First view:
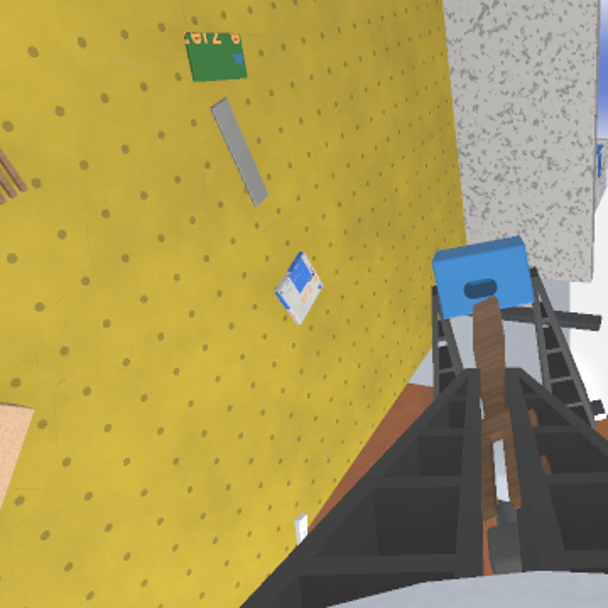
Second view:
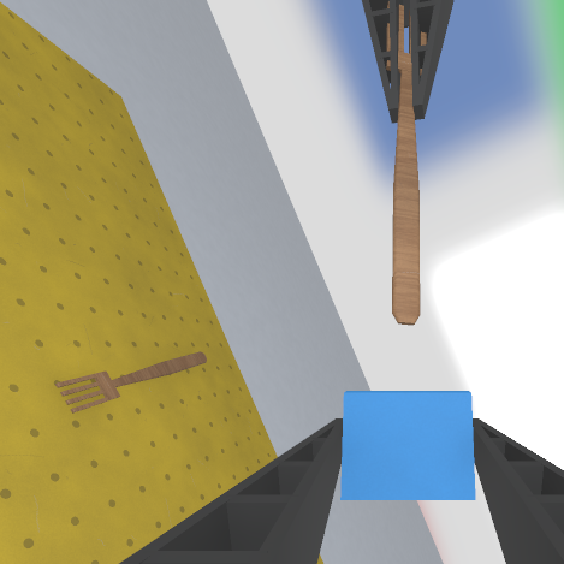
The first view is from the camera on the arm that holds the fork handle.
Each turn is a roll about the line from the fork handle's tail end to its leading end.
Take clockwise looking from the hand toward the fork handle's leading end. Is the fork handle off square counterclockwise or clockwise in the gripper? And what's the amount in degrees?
24° counterclockwise
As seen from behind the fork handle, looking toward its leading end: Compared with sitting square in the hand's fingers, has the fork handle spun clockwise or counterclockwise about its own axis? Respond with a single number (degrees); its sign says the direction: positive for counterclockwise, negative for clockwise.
24
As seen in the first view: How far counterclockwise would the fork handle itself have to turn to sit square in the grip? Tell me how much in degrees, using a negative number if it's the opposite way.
-24
